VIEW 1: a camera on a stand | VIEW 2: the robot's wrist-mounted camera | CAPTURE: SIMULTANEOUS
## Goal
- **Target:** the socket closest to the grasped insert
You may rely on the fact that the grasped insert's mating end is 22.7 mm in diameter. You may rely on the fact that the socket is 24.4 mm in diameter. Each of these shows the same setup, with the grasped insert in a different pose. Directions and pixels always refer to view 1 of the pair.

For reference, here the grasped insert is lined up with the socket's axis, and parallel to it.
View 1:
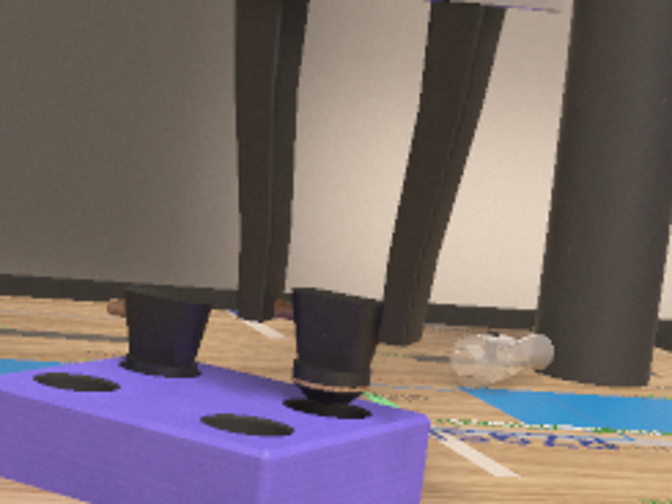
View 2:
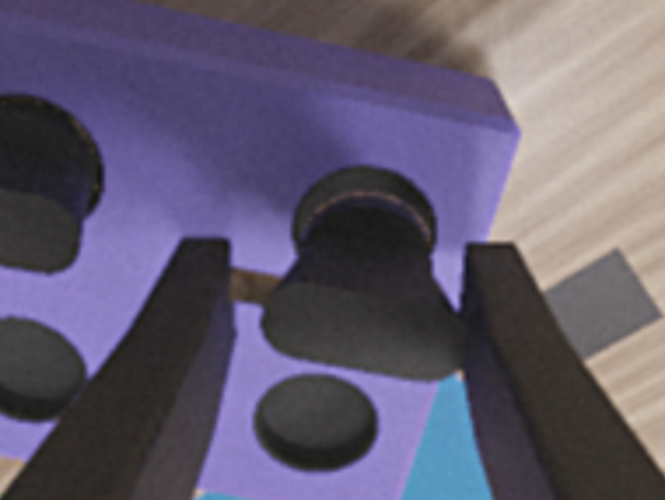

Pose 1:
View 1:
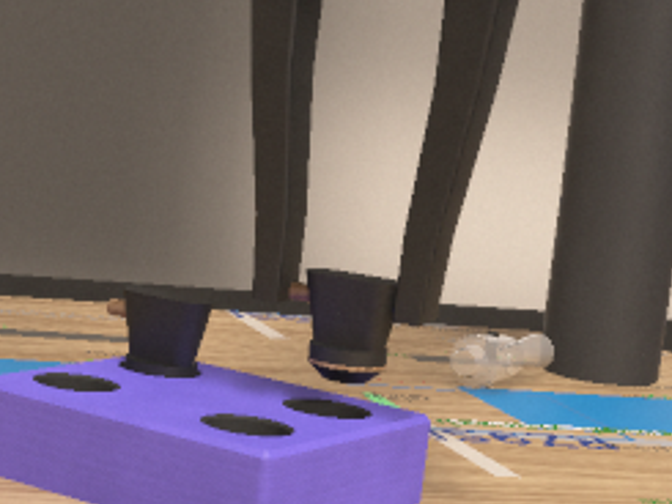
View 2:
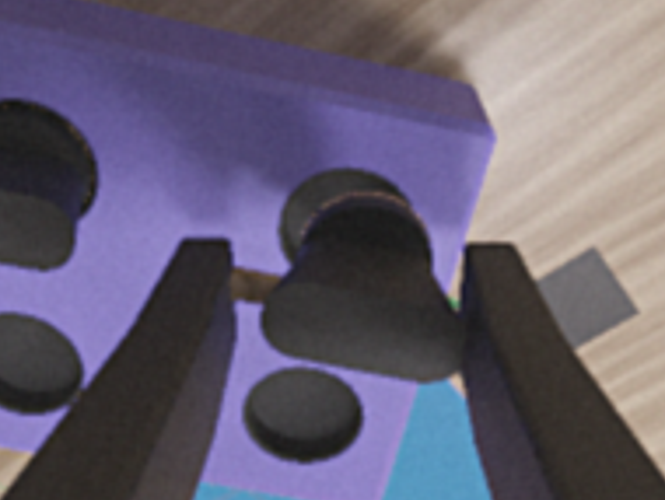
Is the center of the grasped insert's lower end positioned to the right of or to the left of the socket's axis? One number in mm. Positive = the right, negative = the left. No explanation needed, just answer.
4
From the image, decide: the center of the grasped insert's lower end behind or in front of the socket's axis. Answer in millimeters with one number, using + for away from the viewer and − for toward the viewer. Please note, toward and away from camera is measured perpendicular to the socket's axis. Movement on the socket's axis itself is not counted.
2
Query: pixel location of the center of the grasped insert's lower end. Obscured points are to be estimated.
(344, 379)
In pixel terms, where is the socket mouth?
(327, 408)
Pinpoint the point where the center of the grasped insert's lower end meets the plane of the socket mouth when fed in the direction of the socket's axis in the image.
(341, 409)

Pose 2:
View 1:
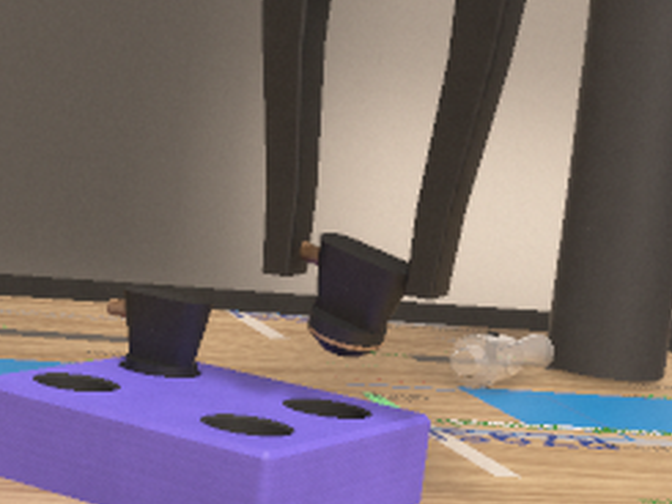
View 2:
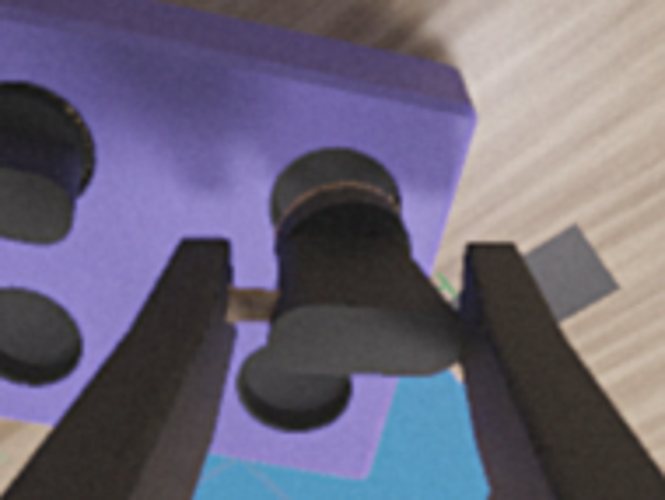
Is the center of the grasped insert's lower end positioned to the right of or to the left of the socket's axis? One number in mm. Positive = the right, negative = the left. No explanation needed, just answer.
2
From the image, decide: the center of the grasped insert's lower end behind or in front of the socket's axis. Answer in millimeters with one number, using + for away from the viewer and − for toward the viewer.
5
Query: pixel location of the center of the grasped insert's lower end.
(340, 348)
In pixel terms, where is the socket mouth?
(327, 408)
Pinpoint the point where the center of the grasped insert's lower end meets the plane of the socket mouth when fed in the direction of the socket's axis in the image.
(333, 405)

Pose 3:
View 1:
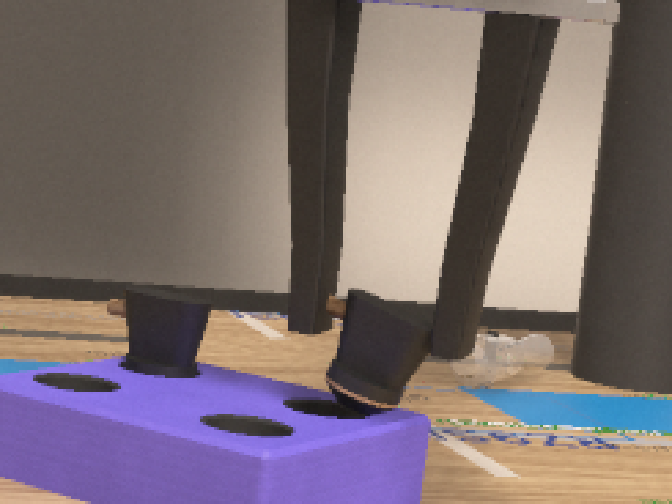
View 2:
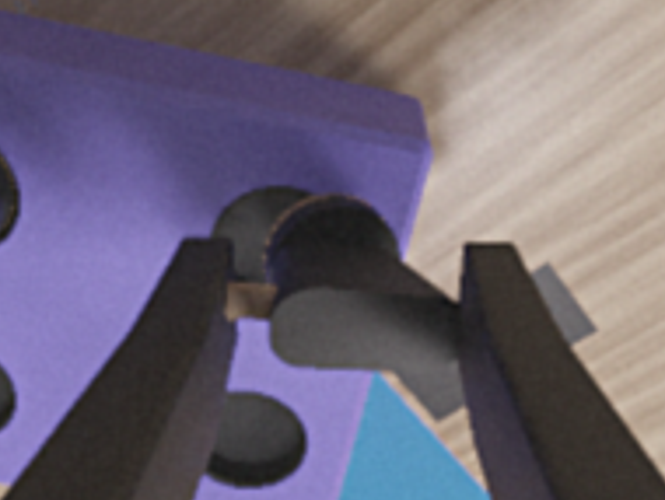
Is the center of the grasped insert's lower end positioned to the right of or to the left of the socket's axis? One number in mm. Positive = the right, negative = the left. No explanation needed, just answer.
8
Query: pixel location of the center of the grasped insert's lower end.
(355, 405)
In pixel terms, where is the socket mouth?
(327, 408)
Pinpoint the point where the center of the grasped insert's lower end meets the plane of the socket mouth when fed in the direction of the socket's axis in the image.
(354, 411)

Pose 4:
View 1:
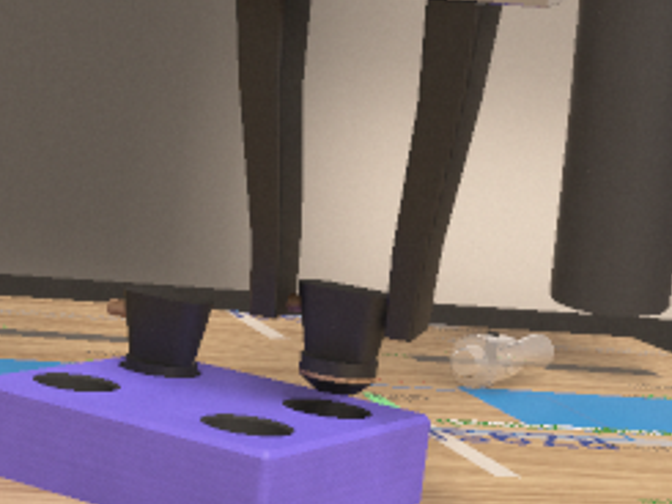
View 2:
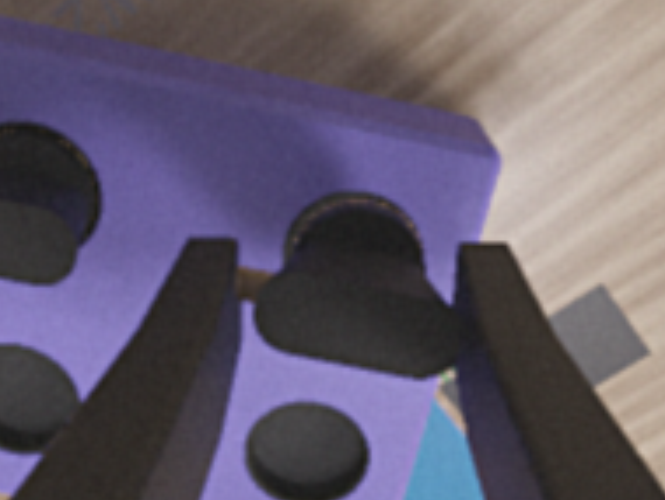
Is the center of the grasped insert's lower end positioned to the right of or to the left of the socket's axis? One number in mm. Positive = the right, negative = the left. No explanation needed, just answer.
2
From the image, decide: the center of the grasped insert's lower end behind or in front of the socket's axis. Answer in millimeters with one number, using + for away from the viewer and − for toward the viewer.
3
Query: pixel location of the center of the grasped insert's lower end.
(335, 390)
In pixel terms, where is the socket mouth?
(327, 408)
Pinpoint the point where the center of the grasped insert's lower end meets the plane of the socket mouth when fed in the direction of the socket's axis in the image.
(333, 407)
